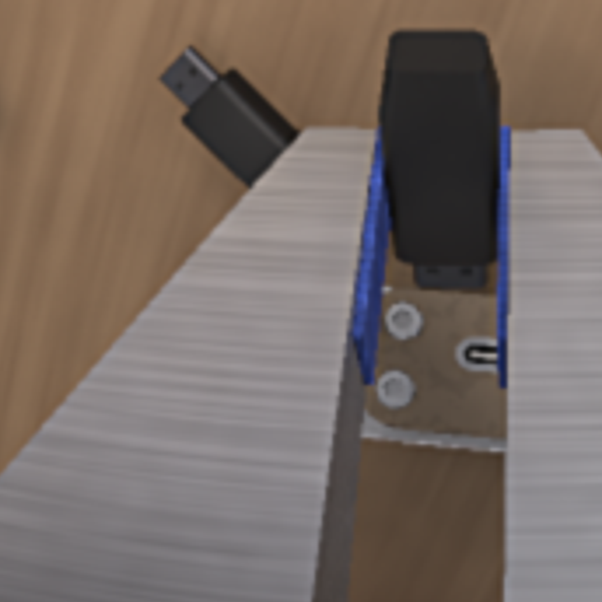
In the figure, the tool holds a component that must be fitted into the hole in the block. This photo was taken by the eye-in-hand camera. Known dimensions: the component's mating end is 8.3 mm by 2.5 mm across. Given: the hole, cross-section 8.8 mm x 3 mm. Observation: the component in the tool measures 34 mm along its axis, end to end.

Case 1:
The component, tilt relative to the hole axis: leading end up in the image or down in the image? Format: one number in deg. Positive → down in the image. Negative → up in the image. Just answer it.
25
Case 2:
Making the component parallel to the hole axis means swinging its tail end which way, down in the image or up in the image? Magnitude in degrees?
25 deg down
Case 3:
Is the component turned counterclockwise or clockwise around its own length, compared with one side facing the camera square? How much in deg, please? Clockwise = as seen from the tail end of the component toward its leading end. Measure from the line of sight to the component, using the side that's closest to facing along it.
6 deg clockwise
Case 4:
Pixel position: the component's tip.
[450, 280]
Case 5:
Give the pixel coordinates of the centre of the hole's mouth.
[492, 355]
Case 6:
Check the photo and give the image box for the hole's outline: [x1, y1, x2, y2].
[464, 344, 521, 366]
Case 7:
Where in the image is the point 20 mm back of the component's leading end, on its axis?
[443, 157]
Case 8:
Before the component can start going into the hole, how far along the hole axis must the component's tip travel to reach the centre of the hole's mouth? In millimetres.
Can't tell exactly from nearly end-on: about 38 to 56 mm. A side view would settle it.
